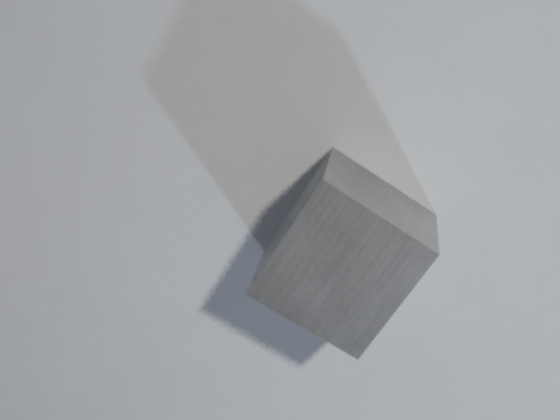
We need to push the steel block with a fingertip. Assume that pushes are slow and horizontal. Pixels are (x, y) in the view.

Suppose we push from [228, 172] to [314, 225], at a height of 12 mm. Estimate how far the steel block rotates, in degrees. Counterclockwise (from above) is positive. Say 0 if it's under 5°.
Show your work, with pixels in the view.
In the view, it goes mostly right.
The center of mass is at [345, 252]. Projected to the push's height, it's at [346, 244].
The push's line passes through the center of mass.
Pushing right, through the center of mass, slides it with almost no turn.
Answer: 0
